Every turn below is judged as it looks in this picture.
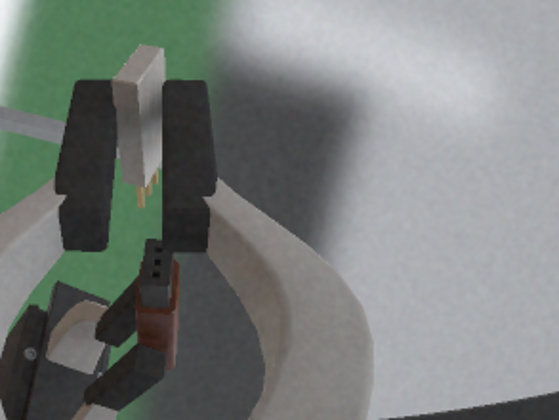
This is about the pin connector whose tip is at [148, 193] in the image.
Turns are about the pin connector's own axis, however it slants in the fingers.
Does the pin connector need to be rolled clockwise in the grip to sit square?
No
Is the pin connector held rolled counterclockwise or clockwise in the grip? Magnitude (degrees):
Clockwise, 21°
